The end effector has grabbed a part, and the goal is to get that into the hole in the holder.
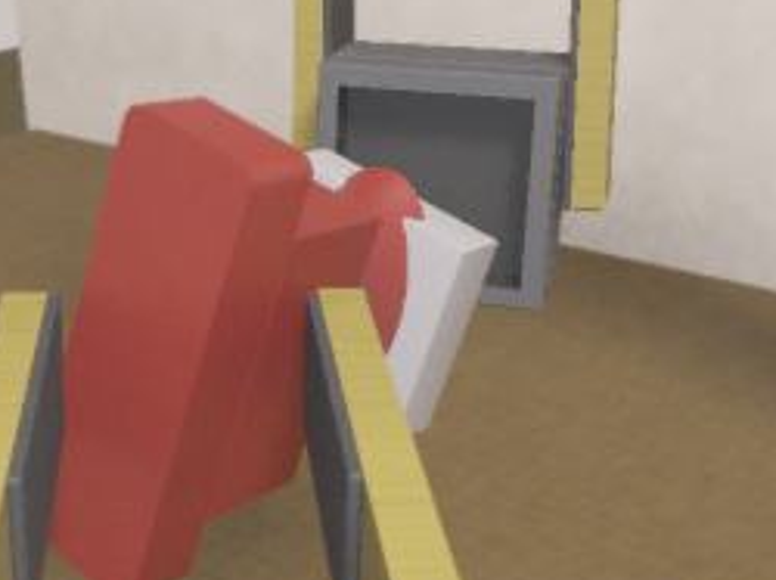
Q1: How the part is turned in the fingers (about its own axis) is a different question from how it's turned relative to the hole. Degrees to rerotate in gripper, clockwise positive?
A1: -20°
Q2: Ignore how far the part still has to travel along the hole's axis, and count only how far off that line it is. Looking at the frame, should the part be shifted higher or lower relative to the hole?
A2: Higher
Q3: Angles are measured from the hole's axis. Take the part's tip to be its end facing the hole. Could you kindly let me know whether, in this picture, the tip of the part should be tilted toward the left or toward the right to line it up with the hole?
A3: The tip should be tilted toward the left.
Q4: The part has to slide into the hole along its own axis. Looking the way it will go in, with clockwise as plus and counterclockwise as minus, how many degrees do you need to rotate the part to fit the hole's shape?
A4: -16°
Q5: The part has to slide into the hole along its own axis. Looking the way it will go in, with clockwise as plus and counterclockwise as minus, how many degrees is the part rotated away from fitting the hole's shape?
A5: +16°
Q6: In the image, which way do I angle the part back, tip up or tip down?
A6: Tip up
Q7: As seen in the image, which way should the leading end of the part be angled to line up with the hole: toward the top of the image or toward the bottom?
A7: top
